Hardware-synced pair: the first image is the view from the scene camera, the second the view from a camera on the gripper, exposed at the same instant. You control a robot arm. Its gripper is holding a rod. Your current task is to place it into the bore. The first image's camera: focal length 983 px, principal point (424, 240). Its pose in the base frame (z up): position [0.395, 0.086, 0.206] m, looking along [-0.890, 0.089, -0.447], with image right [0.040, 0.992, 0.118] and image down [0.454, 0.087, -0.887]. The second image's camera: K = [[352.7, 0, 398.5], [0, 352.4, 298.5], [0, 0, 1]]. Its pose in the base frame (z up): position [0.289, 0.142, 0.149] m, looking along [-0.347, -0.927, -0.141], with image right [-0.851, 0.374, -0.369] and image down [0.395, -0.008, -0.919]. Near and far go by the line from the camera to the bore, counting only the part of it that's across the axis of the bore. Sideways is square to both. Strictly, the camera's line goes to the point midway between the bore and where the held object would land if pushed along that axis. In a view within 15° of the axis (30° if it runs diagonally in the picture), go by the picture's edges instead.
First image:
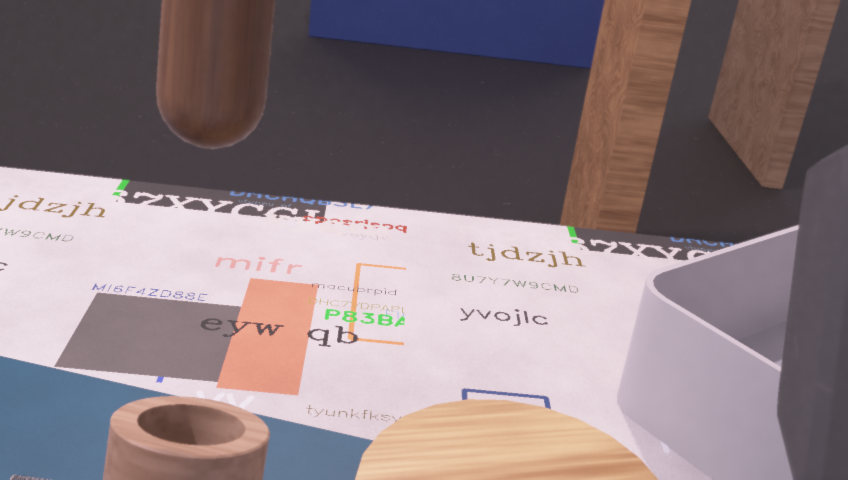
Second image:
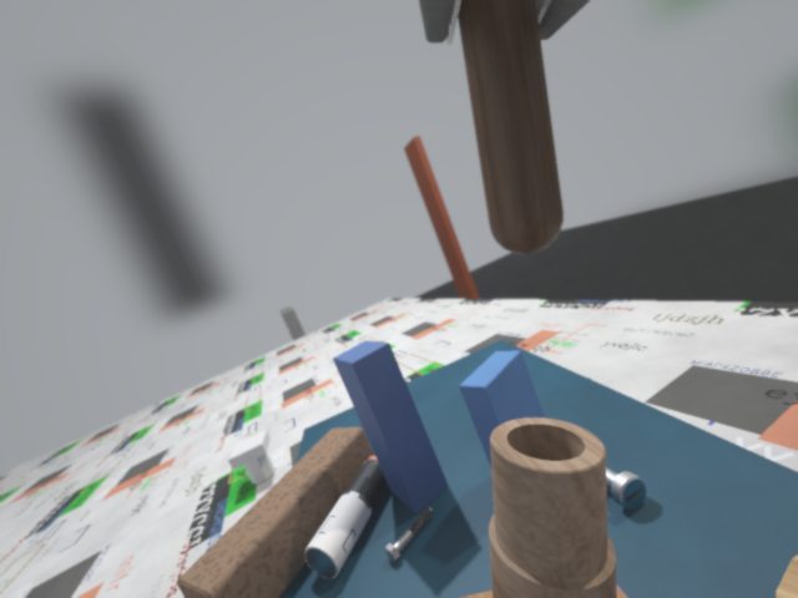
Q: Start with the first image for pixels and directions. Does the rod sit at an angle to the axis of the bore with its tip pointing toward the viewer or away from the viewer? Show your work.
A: If it were straight, the rod would be seen about 84° from end-on
It's seen about 80° from end-on
Its tail end leans 84 - 80 = 4° toward the viewer, so its tip points away from the viewer
Answer: away
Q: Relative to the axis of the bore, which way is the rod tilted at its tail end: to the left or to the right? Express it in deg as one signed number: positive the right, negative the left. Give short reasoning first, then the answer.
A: Tip at (207, 146)
20 mm back along its center line: (215, 42)
If it were straight, that would be at (222, 43)
The difference has a component of 6.3 px to the left
At about 5.4 px/mm, that's 6.3 / 5.4 = 1.2 mm
Its tail end leans asin(1.2 / 20) = 3° that way, so its tip points to the right
Answer: -3
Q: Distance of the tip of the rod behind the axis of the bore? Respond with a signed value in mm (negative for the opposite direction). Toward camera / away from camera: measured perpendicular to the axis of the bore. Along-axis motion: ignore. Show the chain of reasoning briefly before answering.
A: The first image: tip at (207, 146), bore at (192, 423)
The second image: tip at (529, 253), bore at (544, 440)
Let g be the gap along the axis, d the offset away from the first image's camera, and s the offset to the right in the first image
s ≈ -4.6 mm
In the first image it looks 52.9 mm out along the axis: 0.93 g + 0.37 d = 52.9
In the second image it looks -2.0 mm across the axis (right is positive): 0.64 d + 0.77 s = -2.0
Solving: g = 55.9 mm, d = 2.4 mm
Answer: 2.4
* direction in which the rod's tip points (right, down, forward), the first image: [-0.13, 0.96, 0.25]
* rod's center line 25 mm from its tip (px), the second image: (517, 168)
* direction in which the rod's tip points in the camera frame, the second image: [0.17, 0.98, 0.09]
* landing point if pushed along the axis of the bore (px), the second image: (537, 432)
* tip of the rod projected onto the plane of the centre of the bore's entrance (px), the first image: (169, 417)
